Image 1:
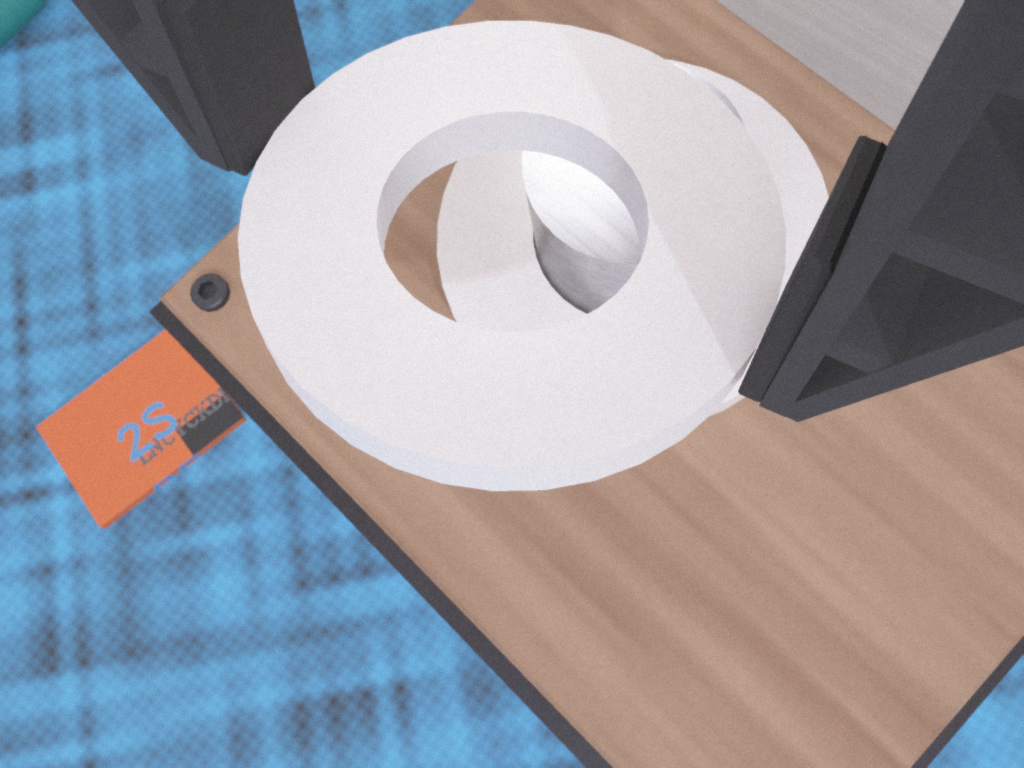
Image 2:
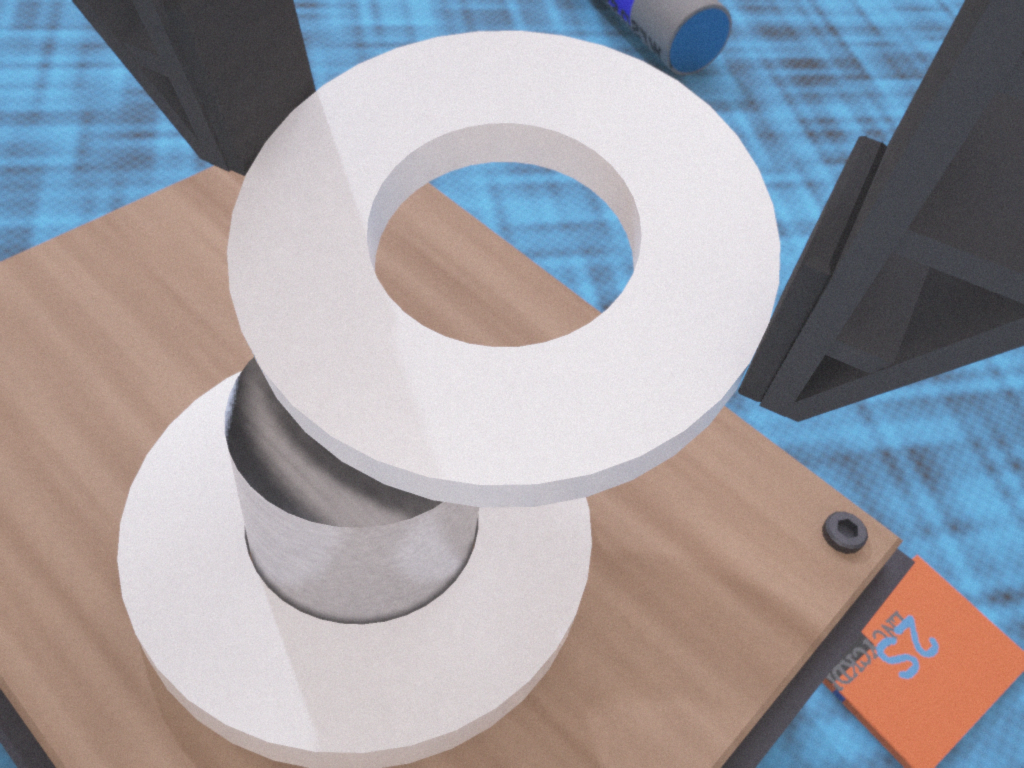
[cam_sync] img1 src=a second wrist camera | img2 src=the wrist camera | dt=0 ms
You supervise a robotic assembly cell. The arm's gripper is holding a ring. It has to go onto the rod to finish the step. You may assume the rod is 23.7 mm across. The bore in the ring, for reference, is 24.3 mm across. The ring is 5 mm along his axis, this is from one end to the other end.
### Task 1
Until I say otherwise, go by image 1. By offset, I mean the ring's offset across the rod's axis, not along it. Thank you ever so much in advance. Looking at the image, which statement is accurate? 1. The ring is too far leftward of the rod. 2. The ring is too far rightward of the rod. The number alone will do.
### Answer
1
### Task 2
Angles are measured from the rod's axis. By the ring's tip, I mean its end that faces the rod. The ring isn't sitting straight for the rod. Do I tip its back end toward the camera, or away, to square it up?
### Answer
Toward
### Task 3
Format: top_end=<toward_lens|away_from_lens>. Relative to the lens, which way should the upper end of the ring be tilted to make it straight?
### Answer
top_end=toward_lens
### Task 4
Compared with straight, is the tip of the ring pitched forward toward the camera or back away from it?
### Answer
The tip is pitched forward toward the camera.
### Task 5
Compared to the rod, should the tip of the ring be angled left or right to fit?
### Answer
Right.
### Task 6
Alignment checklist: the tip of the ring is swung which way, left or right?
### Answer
left
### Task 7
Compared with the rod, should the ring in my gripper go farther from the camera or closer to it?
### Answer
It should go farther from the camera.
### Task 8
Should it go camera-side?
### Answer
No.
